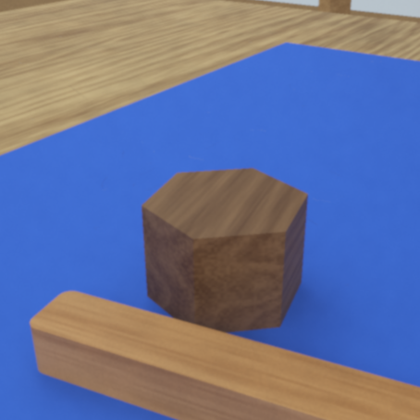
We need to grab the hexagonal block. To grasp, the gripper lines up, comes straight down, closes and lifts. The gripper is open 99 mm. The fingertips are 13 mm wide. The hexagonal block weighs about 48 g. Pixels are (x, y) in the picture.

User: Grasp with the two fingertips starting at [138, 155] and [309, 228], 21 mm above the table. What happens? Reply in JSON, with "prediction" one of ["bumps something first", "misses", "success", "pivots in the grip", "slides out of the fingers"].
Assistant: {"prediction": "bumps something first"}
